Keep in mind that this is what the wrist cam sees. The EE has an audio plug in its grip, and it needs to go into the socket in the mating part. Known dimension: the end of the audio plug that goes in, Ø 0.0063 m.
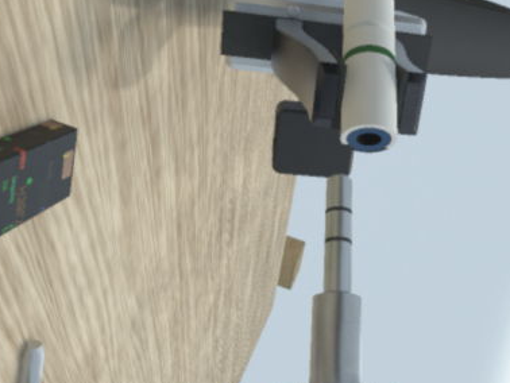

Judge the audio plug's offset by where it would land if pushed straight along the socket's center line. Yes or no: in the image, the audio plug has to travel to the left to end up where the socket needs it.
No
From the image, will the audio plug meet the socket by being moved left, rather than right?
No
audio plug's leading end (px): (339, 177)
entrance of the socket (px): (369, 139)
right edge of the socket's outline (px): (382, 139)
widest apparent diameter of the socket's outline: 26 px
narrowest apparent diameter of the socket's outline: 13 px
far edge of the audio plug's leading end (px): (339, 181)
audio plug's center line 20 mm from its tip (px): (337, 255)
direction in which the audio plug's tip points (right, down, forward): [0.02, -0.90, 0.44]
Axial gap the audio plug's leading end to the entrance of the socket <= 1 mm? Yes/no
no
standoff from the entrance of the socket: 11.3 mm
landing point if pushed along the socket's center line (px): (340, 138)
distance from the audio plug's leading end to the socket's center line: 7.3 mm
